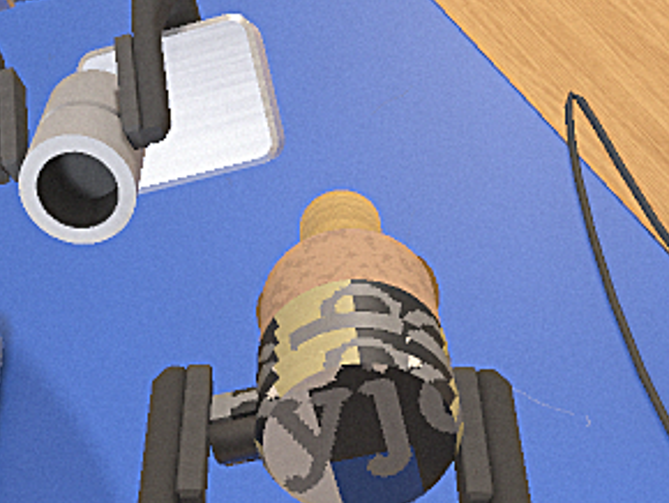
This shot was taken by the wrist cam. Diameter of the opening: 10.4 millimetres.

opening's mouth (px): (77, 191)
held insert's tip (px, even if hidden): (339, 225)
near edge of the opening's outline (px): (78, 153)
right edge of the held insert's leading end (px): (377, 230)
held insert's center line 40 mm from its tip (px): (357, 422)
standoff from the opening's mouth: 1.08 cm
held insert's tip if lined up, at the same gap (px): (66, 229)
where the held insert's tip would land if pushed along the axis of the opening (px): (335, 187)
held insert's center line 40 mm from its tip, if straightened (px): (364, 420)
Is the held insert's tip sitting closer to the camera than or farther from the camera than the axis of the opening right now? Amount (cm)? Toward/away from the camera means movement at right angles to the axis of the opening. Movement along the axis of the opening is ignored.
closer, 0.42 cm
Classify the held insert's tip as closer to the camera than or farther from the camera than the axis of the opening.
closer
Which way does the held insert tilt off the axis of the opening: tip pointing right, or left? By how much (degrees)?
right, 1 degree
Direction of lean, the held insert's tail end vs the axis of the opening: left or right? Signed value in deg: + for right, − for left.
-1
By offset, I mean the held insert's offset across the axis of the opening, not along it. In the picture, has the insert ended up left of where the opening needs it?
No
